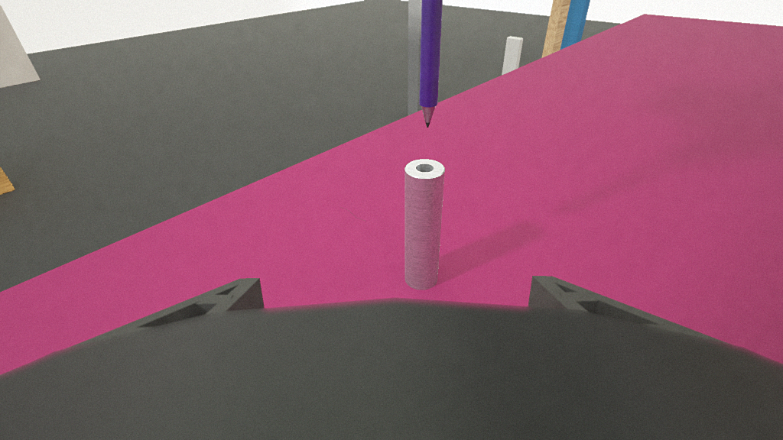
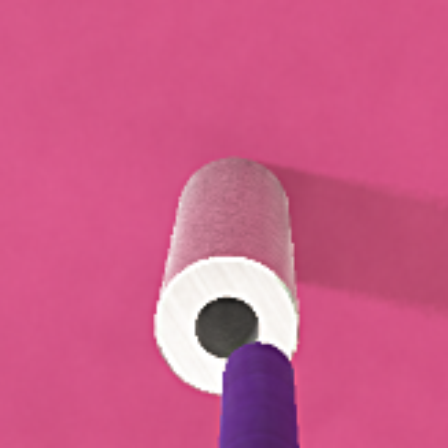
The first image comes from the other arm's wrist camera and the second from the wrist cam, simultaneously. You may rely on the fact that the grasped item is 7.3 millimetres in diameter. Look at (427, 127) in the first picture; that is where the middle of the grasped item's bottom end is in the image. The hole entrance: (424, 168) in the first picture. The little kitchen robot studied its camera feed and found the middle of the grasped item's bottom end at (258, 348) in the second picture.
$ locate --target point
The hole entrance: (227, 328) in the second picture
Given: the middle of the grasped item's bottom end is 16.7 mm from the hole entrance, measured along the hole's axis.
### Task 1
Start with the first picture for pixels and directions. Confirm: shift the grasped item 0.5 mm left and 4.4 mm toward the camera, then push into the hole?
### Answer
Yes. It's already straight, so go ahead.
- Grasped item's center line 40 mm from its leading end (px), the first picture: (431, 21)
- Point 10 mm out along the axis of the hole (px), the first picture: (425, 146)
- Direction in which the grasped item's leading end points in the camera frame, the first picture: [0.02, 0.81, 0.59]
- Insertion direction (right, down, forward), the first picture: [0.02, 0.81, 0.59]
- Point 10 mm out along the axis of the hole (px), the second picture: (226, 352)
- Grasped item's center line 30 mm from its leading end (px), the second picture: (258, 443)
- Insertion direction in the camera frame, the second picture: [0.01, -0.38, 0.92]
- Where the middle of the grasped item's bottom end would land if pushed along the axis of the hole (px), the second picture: (258, 307)
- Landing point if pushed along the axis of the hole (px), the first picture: (426, 163)
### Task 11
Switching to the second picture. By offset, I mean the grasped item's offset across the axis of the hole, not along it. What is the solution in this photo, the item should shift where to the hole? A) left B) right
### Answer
A
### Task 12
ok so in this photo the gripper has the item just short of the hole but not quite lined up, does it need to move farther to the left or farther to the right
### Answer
farther to the left
